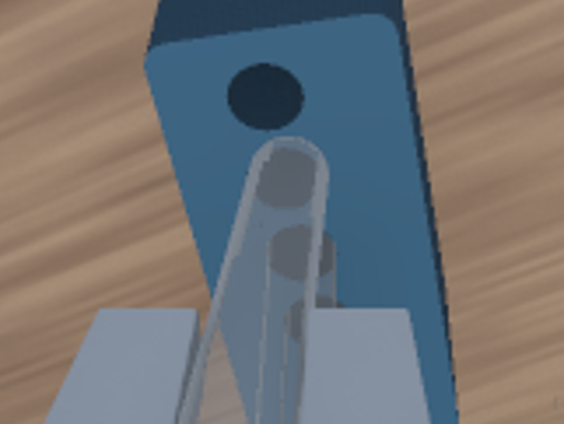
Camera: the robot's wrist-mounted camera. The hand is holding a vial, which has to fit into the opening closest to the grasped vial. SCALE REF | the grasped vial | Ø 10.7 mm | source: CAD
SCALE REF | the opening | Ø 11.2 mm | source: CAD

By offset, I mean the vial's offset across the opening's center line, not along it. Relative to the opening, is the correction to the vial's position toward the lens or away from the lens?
Toward the lens

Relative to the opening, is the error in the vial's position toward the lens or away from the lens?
Away from the lens

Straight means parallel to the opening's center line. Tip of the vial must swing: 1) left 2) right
1

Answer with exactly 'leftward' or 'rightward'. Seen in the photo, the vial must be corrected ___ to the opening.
leftward

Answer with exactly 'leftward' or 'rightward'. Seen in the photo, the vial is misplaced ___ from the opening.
rightward

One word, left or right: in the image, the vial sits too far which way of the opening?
right

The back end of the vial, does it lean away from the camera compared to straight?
No

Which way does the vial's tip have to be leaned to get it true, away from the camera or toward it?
Toward
